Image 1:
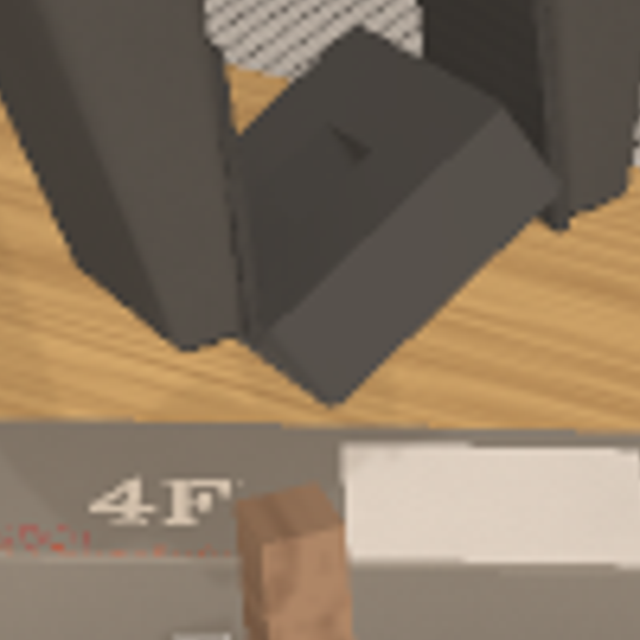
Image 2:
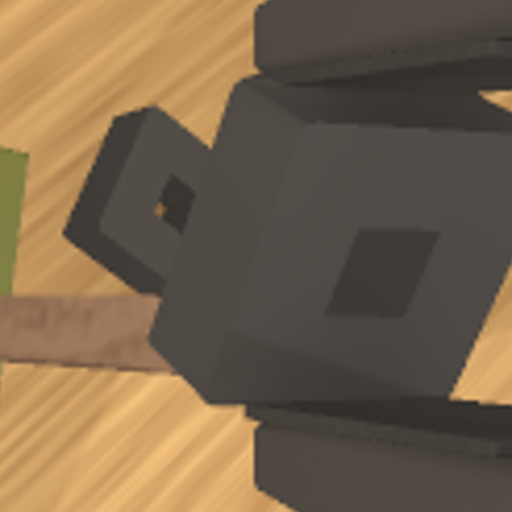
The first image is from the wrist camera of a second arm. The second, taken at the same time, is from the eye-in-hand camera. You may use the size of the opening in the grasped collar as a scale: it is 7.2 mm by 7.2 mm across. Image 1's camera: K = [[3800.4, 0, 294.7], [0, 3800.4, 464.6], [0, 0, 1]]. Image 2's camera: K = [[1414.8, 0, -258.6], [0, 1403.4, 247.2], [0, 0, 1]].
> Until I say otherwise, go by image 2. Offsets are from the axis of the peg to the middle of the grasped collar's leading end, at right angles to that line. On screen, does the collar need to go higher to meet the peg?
No
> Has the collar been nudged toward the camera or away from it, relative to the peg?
Toward it
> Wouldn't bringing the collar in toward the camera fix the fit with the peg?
No
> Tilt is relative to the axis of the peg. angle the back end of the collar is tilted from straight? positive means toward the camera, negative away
+7°
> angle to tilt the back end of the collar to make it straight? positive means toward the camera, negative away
-7°
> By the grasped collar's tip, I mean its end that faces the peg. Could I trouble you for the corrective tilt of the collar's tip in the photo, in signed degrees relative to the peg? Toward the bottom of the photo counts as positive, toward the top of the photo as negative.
+29°
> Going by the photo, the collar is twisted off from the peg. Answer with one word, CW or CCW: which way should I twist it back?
CW
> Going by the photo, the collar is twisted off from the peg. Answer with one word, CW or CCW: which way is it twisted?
CCW
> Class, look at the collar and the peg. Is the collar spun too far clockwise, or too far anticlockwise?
anticlockwise
